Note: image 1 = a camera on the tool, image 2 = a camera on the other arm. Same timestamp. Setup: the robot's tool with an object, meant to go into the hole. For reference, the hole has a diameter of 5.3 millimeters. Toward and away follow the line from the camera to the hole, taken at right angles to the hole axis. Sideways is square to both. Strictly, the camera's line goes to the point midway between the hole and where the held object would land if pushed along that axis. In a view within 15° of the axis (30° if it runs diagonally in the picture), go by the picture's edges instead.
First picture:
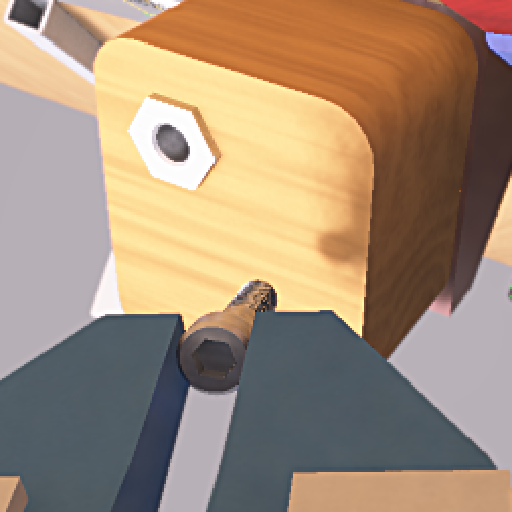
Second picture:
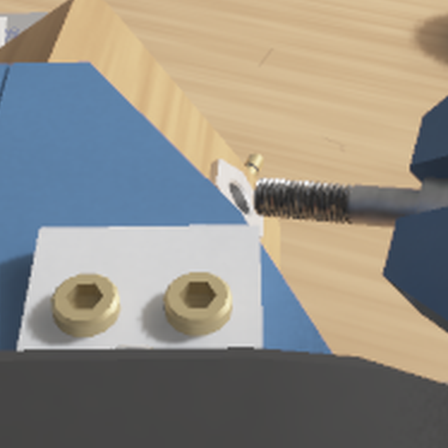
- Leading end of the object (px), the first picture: [258, 298]
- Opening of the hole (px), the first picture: [170, 145]
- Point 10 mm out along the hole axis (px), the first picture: [122, 179]
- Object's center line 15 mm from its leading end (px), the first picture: [234, 331]
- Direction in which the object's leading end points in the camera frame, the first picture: [0.02, -0.26, 0.97]
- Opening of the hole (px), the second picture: [241, 197]
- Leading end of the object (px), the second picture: [259, 196]
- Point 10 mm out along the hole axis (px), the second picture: [296, 165]
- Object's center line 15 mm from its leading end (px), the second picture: [374, 206]
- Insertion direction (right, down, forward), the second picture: [-0.80, 0.50, 0.33]
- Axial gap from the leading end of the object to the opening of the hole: 11.0 mm
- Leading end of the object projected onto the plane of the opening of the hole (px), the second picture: [191, 236]
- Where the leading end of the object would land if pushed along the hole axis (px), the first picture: [303, 254]
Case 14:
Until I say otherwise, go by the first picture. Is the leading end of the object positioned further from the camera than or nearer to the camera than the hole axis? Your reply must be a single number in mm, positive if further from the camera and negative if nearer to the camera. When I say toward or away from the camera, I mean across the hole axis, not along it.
-5.7
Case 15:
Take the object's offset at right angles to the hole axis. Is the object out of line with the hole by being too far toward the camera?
Yes
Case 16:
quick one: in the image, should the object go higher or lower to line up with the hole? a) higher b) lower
a
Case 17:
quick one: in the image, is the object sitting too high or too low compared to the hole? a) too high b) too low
b
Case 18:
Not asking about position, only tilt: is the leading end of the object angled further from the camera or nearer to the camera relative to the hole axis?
Further
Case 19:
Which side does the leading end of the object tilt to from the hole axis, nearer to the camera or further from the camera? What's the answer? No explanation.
Further
